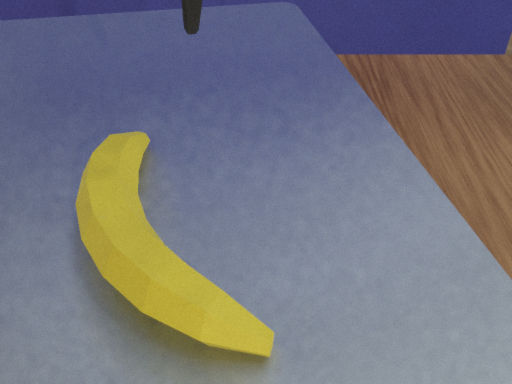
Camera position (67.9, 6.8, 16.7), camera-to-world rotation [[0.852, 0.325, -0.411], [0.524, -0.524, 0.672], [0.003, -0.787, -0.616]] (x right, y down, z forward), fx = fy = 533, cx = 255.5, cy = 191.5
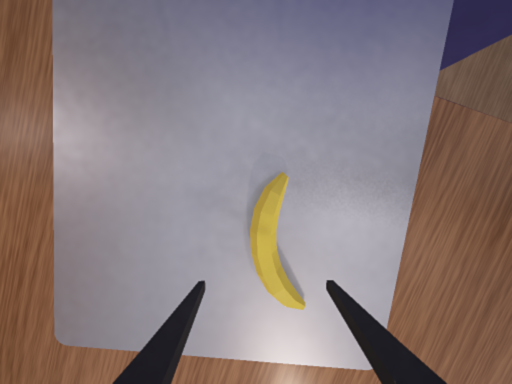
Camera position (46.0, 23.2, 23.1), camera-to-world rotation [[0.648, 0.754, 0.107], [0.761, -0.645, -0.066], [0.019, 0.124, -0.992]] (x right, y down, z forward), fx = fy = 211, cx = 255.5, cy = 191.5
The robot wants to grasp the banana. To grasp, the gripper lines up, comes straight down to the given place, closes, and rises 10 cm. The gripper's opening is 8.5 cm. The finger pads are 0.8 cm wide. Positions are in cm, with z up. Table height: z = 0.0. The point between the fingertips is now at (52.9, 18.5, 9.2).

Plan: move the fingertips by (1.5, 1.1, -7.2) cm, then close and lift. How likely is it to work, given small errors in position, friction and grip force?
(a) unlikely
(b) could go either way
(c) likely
b
